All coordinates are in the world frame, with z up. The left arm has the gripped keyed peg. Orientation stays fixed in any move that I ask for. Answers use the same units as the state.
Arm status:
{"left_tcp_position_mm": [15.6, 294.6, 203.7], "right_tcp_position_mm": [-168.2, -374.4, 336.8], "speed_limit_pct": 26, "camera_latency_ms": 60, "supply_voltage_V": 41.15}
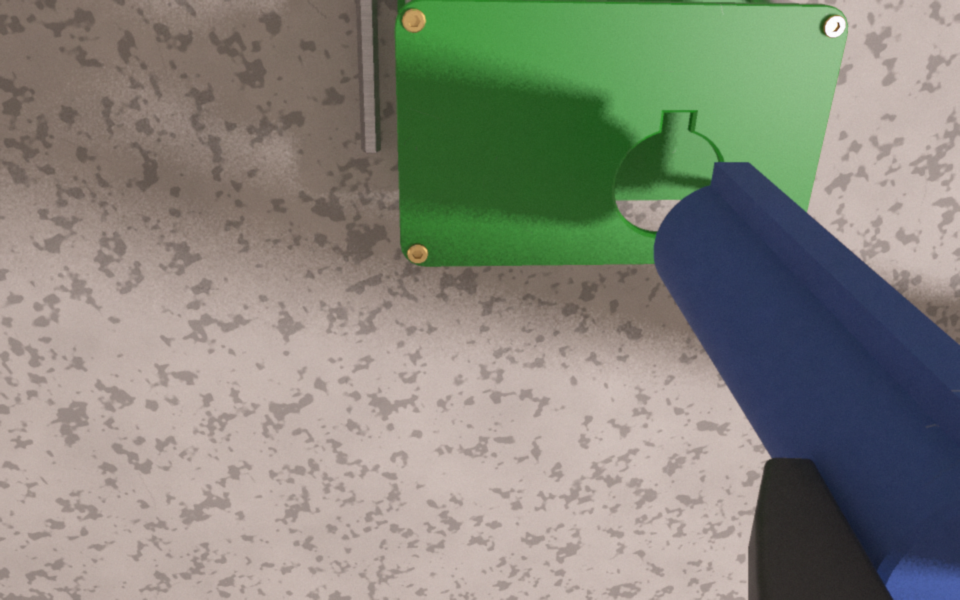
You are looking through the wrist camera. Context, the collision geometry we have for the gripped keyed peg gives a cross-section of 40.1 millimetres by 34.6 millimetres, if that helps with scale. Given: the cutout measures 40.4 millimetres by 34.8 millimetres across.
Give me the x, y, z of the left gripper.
[15.6, 294.6, 203.7]

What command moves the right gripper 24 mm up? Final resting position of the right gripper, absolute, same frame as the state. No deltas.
[-168.2, -374.4, 360.8]
